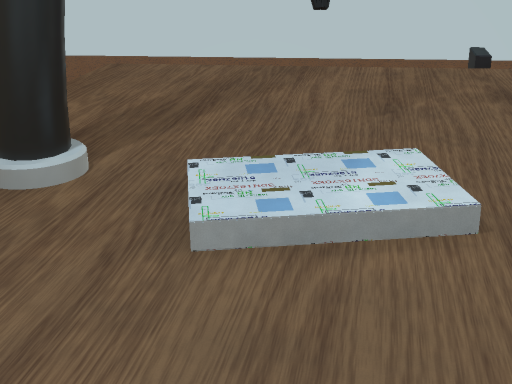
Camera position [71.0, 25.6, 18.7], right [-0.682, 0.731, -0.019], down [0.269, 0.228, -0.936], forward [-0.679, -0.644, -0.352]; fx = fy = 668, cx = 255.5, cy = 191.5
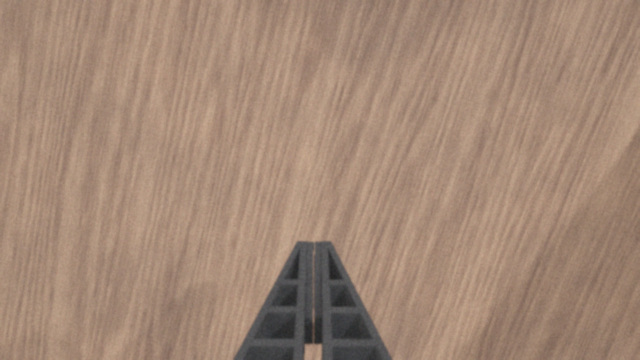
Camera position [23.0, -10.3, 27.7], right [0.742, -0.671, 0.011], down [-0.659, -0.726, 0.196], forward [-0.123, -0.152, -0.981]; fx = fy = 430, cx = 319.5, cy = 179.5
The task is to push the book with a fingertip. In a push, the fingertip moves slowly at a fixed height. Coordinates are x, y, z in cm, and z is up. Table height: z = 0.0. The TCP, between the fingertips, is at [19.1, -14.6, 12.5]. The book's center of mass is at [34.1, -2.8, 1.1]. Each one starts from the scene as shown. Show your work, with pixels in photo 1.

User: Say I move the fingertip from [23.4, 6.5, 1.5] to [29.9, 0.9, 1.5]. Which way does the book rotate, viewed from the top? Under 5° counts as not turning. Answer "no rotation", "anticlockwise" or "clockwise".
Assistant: Center of mass: [318, 193]
Path: [504, 177] to [393, 183]
The line of the push goes through the center of mass.
That leaves almost no lever to turn it.
Answer: no rotation

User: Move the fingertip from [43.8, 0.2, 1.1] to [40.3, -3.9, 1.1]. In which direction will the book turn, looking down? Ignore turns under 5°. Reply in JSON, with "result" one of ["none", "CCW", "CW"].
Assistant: Center of mass: [318, 193]
Path: [260, 245] to [251, 212]
Looking along the push, its line passes 5.3 cm left of the center of mass.
Pushing on the left turns it clockwise.
Answer: {"result": "CW"}

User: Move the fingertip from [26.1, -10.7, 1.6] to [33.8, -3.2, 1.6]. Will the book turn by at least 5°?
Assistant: Center of mass: [318, 193]
Path: [304, 143] to [318, 184]
The line of the push goes through the center of mass.
That leaves almost no lever to turn it.
Answer: No
